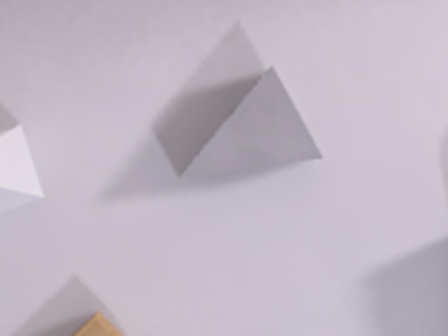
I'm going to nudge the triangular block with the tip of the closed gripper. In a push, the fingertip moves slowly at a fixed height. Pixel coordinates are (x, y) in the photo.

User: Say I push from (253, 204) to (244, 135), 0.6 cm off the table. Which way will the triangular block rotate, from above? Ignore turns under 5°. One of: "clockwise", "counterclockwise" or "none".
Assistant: clockwise
